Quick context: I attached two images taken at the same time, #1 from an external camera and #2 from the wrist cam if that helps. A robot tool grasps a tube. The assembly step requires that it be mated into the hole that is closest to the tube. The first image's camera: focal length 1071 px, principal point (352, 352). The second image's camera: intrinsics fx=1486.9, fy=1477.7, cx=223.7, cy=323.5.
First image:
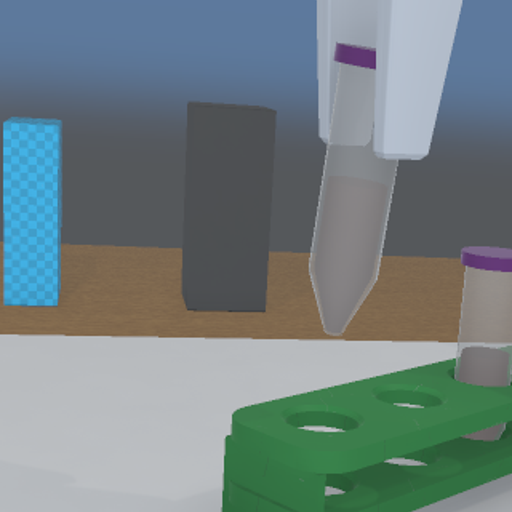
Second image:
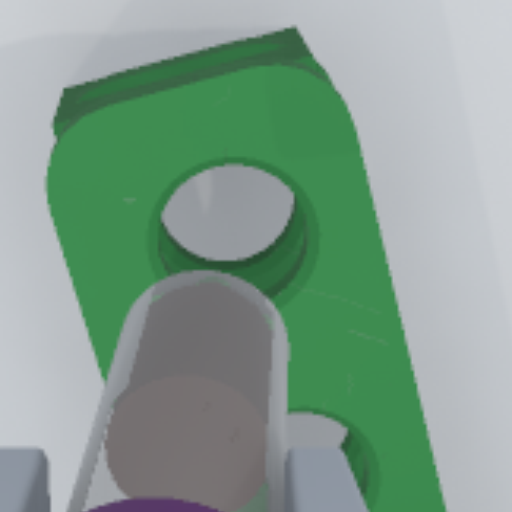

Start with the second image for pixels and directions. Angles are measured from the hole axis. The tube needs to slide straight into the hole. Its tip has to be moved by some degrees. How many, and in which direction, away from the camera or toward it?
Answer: 2 degrees, away from the camera.
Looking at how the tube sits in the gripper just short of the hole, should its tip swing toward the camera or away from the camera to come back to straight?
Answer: Its tip should swing 2° away from the camera.
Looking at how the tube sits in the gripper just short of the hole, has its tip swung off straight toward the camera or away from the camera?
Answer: Its tip has swung 2° toward the camera.
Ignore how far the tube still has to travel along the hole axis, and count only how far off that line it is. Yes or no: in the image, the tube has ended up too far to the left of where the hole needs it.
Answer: Yes
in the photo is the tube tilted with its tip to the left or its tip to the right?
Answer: right
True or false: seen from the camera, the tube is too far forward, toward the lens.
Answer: True
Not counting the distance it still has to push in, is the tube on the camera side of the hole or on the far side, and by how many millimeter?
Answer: On the camera side, 1.6 mm.
